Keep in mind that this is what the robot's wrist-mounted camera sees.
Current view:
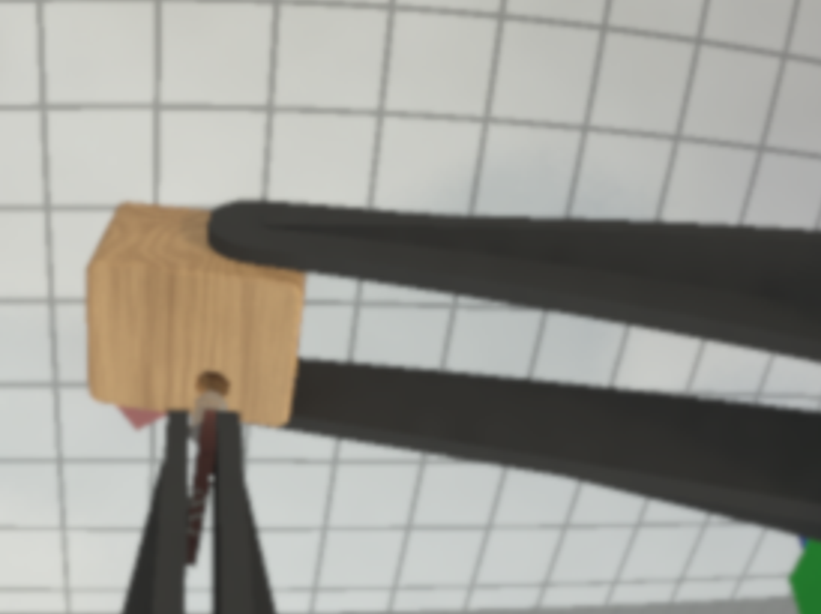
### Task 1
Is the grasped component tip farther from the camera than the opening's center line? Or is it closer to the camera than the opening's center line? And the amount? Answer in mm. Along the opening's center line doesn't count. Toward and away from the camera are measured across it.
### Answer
Closer, 3.9 mm
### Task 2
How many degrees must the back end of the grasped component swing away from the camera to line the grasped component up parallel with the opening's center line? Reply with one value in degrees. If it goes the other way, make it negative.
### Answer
1
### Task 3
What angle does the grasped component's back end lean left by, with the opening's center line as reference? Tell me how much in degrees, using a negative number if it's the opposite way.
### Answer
-4
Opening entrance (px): [212, 385]
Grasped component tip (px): [211, 399]
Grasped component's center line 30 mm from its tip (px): [191, 551]
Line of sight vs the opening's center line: 37°
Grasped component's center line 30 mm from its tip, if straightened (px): [172, 550]
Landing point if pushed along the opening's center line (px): [220, 365]
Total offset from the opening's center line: 3.9 mm
